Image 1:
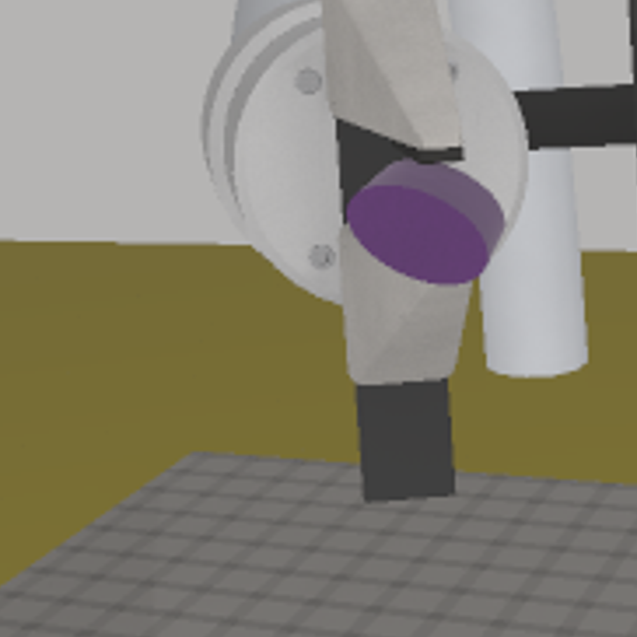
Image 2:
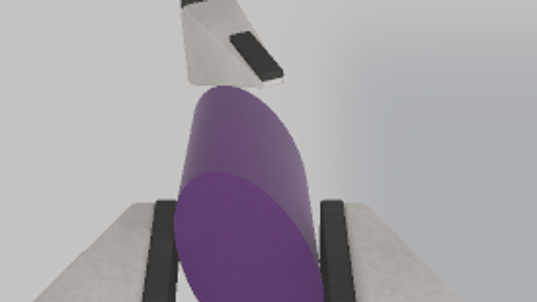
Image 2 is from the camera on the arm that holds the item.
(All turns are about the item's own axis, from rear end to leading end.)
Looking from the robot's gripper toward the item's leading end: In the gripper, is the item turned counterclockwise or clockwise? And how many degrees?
Counterclockwise, 28°
